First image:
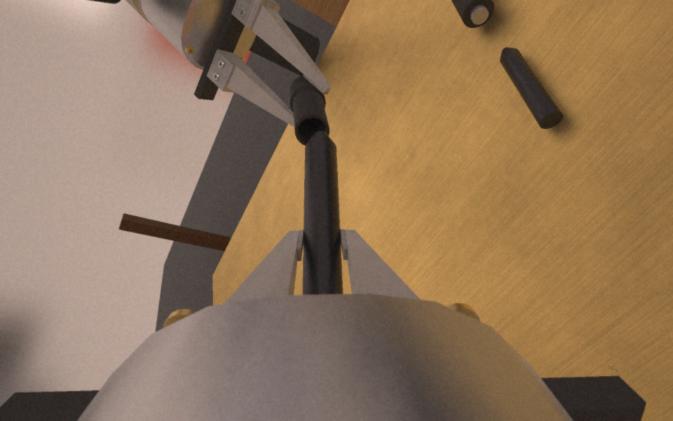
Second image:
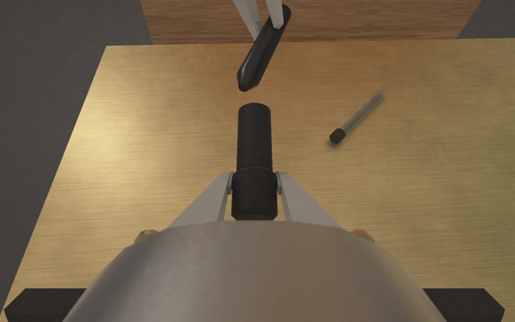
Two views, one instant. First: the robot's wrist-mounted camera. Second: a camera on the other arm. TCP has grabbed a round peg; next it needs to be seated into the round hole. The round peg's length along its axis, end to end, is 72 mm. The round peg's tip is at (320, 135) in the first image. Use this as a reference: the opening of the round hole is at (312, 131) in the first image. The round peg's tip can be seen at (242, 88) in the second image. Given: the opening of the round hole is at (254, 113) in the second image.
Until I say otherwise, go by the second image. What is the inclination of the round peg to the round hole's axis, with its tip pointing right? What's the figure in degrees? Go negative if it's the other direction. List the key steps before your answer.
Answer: Tip at (242, 88)
50 mm back along its center line: (271, 33)
If it were straight, that would be at (244, 21)
The difference has a component of 27.4 px right
At about 1.69 px/mm, that's 27.4 / 1.69 = 16.2 mm
Its tail end leans asin(16.2 / 50) = 19° that way, so its tip points left
Answer: -19
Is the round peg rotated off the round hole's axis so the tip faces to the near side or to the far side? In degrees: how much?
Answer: 6° to the near side
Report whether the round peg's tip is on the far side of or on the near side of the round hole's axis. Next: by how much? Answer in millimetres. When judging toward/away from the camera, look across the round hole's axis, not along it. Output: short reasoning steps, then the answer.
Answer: The second image: tip at (242, 88), round hole at (254, 113)
The first image: tip at (320, 135), round hole at (312, 131)
Let g be the gap along the axis, d the offset away from the second image's camera, and s the offset to the right in the second image
s ≈ -5.8 mm
In the second image it looks 12.4 mm out along the axis: 0.8 g - 0.59 d - 0.02 s = 12.4
In the first image it looks 2.1 mm out along the axis: 0.43 g + 0.53 d + 0.73 s = 2.1
Solving: g = 15.1 mm, d = -0.3 mm
Answer: 0.3 mm to the near side
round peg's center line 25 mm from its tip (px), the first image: (321, 183)
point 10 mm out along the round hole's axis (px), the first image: (313, 141)
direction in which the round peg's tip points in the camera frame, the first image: [-0.03, -0.83, 0.55]
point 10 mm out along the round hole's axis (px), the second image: (254, 96)
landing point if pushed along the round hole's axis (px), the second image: (242, 112)
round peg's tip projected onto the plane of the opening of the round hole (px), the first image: (317, 120)
